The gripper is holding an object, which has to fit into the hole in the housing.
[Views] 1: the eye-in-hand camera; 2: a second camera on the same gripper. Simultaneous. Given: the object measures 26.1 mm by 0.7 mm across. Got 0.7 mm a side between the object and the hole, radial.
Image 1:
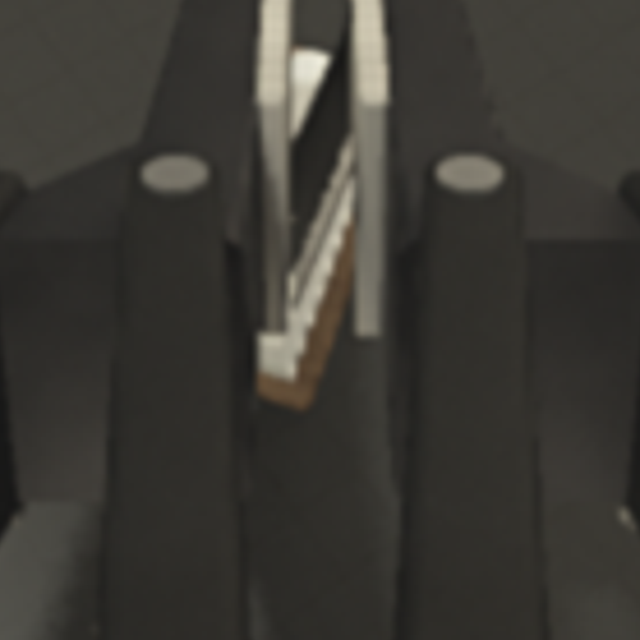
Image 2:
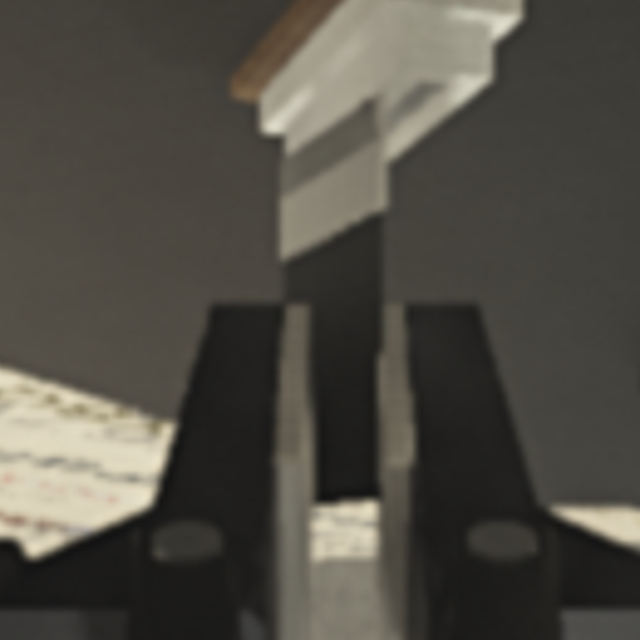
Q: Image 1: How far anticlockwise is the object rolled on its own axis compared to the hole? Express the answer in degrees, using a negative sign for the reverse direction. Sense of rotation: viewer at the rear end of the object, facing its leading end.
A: -2
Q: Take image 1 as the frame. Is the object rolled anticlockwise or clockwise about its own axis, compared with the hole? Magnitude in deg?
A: clockwise, 2°
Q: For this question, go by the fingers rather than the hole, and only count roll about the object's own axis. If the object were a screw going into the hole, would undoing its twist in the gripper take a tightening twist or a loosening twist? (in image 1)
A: It would take a loosening twist of 20 degrees.
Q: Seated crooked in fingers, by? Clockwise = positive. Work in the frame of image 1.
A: +20°
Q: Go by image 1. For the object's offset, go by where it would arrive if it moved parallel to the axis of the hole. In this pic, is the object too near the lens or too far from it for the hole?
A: Too near
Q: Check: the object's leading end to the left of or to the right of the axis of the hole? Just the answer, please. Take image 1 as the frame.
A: right
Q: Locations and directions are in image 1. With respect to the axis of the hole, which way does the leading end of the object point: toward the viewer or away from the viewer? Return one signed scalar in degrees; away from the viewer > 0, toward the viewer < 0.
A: -4
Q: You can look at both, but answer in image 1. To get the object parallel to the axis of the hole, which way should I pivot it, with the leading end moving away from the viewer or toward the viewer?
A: away
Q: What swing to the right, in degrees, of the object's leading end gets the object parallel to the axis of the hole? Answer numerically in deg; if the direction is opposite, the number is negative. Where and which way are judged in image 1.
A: -1
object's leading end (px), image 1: (334, 209)
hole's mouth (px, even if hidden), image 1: (293, 186)
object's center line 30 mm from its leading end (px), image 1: (336, 70)
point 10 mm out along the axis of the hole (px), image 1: (292, 149)
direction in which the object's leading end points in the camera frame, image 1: [0.00, 0.51, 0.86]
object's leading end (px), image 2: (329, 128)
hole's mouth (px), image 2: (379, 130)
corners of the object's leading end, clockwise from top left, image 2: (282, 158), (376, 93), (384, 94), (290, 159)
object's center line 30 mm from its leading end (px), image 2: (329, 455)
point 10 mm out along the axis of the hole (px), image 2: (378, 235)
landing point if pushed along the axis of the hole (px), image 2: (330, 119)
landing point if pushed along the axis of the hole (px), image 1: (334, 212)
